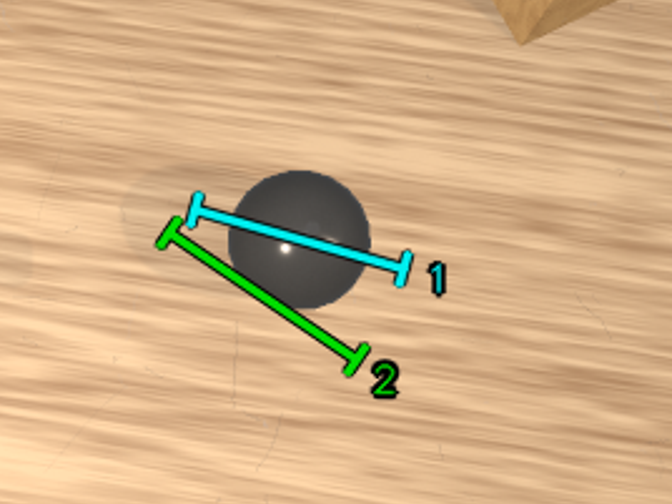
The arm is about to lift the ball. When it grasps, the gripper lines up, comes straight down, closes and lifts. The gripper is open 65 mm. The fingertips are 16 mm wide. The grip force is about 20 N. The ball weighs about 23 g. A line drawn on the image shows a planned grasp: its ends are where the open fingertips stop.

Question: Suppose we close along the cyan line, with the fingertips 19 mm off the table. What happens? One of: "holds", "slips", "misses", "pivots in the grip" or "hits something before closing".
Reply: holds
